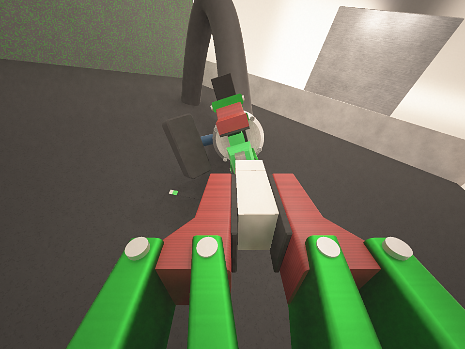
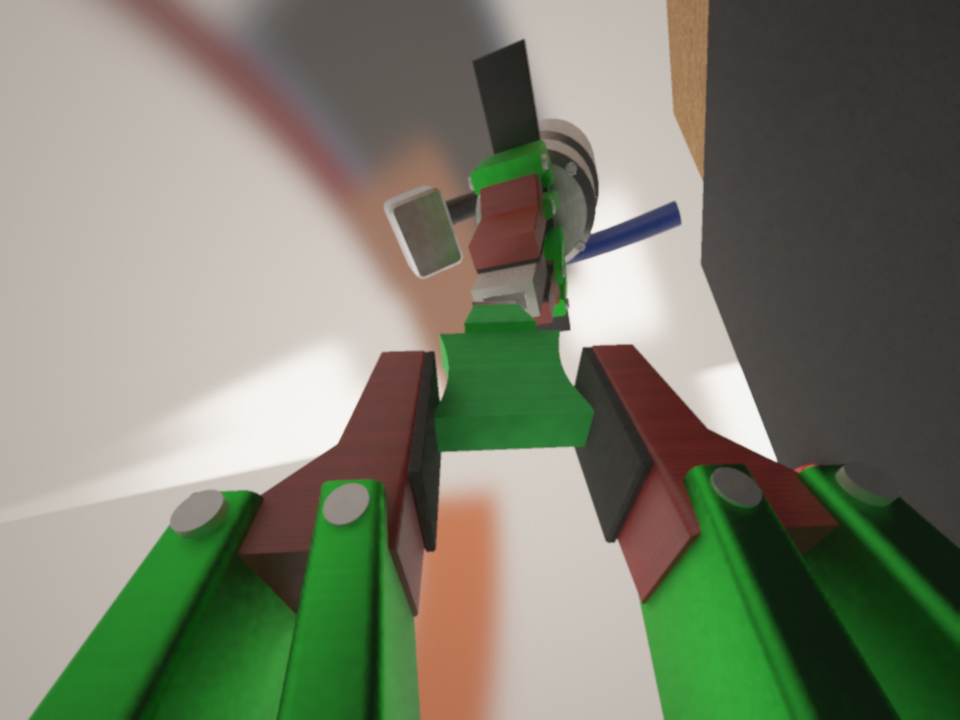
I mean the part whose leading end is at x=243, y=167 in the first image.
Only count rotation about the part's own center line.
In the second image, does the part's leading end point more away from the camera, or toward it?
away

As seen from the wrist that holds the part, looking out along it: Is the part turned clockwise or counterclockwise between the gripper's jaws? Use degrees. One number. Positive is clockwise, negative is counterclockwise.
0
